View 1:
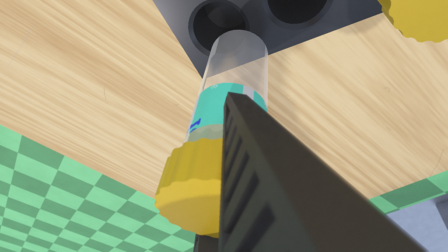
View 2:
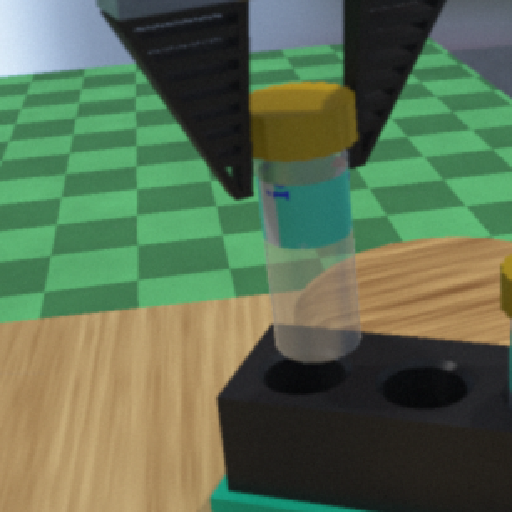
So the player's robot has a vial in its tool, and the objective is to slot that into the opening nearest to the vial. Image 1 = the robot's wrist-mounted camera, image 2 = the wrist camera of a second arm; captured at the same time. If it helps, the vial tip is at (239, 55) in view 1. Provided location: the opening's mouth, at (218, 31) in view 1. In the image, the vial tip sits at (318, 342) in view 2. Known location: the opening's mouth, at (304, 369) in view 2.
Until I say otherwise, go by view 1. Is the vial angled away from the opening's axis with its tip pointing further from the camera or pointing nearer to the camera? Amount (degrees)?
nearer, 2 degrees
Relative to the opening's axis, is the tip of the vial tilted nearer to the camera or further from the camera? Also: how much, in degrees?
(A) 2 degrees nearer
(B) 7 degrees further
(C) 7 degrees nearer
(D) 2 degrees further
A
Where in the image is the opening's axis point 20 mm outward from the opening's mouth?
(212, 51)
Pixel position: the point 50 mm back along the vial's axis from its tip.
(226, 140)
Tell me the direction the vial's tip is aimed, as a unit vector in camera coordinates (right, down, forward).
[0.12, -0.72, 0.69]
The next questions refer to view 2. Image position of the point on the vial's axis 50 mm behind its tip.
(303, 185)
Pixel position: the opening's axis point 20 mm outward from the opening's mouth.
(300, 313)
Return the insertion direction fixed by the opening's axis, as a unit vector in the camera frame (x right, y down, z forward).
[0.06, 0.90, 0.44]
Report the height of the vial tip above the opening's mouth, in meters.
0.0153 m
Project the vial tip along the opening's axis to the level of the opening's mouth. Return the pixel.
(322, 386)
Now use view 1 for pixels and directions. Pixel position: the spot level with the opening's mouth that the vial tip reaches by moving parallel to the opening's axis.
(242, 39)
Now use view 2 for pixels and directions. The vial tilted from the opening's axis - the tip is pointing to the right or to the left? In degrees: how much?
right, 1 degree
